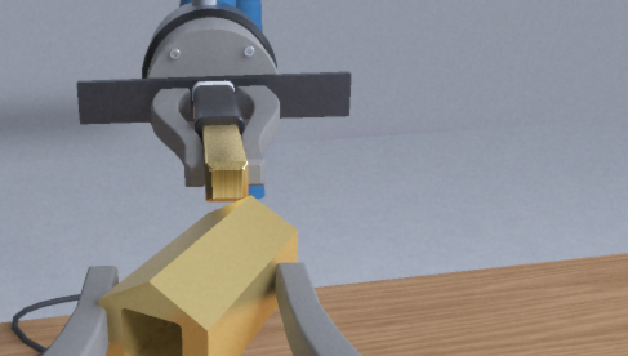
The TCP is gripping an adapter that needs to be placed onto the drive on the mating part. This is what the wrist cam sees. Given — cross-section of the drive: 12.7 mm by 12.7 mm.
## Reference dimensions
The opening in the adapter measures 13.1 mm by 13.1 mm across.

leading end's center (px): (251, 246)
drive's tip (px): (227, 184)
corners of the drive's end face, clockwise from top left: (209, 167), (245, 166), (245, 200), (209, 201)
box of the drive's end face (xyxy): [209, 166, 245, 201]
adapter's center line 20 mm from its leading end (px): (215, 282)
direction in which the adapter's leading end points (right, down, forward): [0.51, -0.29, 0.81]
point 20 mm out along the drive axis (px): (231, 211)
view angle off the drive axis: 21 degrees
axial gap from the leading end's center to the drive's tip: 32.8 mm
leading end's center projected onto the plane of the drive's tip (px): (240, 196)
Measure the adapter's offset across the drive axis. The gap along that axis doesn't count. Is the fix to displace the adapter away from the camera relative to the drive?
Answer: No
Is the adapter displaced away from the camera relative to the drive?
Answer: Yes
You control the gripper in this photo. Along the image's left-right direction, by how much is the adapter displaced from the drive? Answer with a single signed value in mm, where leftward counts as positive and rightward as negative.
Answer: -3.2 mm
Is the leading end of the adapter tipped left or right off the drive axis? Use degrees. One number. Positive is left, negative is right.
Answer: -28
